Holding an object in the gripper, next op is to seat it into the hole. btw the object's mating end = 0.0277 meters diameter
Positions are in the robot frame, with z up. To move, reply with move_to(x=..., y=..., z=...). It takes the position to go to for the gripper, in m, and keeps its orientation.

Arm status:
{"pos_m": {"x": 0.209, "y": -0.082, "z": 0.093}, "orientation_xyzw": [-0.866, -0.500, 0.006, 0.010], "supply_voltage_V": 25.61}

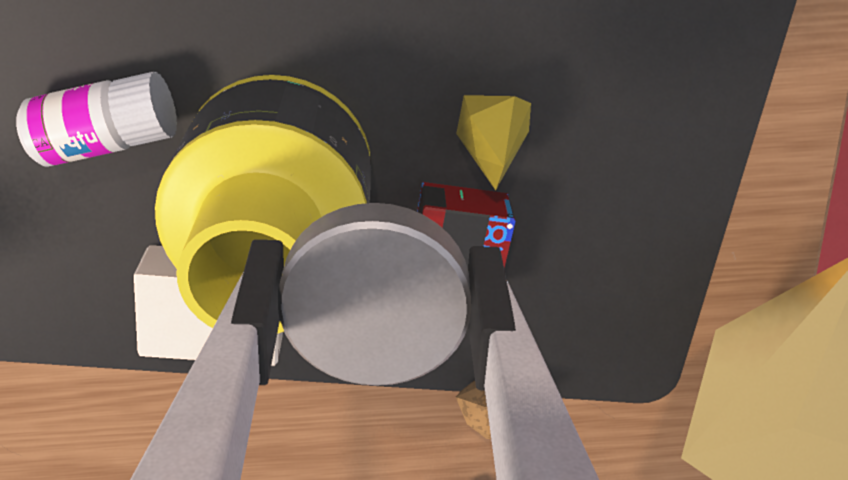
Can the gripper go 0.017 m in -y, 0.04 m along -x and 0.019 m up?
move_to(x=0.169, y=-0.099, z=0.112)
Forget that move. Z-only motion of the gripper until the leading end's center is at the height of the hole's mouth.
move_to(x=0.209, y=-0.082, z=0.082)
